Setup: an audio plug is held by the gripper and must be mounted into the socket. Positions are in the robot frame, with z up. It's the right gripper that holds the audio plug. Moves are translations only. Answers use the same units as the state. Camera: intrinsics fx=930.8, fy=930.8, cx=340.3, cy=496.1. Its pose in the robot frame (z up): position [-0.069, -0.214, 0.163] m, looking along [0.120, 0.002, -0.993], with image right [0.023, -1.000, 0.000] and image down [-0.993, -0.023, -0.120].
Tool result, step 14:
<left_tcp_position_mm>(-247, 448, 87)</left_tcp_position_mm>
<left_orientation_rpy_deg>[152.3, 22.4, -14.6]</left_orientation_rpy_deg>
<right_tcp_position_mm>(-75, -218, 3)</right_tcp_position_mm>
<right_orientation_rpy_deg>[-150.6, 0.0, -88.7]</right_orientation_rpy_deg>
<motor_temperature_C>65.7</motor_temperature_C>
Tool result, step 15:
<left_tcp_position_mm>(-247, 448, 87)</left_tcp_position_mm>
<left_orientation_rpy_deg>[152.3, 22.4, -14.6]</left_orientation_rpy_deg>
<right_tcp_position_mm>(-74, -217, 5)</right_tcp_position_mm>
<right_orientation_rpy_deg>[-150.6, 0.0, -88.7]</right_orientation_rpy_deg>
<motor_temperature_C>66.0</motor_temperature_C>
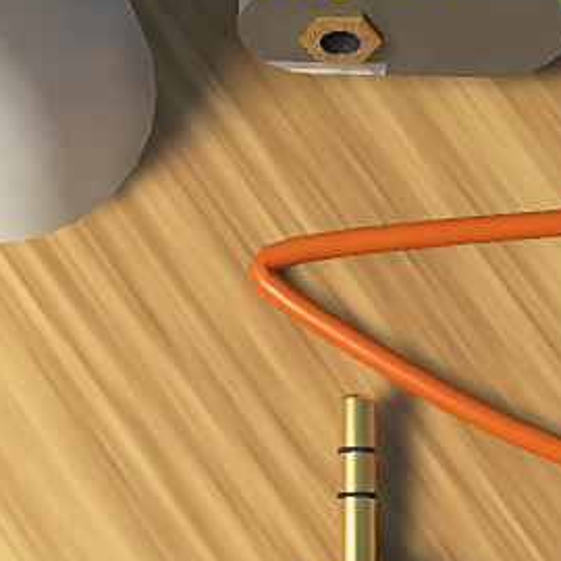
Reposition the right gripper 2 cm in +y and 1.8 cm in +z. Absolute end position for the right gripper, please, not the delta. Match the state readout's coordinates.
(-74, -197, 23)

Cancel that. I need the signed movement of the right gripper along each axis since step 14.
(1, 1, 2)

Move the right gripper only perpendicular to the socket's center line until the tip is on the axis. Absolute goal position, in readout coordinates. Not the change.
(-74, -213, 13)
